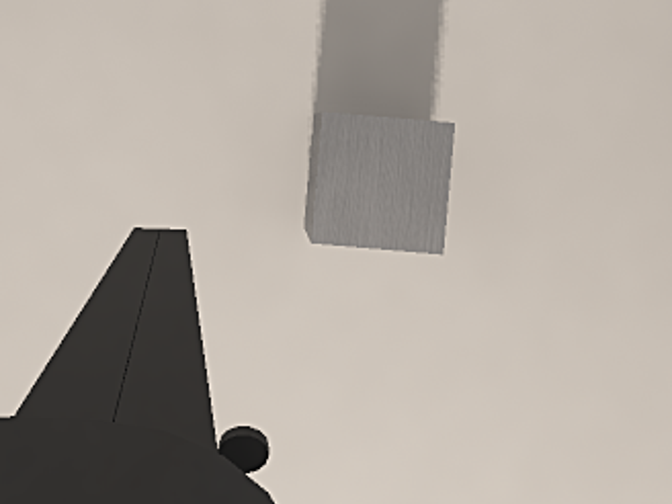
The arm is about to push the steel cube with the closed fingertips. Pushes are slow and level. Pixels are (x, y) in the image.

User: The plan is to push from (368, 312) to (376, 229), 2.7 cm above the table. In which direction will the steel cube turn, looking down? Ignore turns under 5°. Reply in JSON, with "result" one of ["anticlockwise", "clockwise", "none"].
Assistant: {"result": "none"}
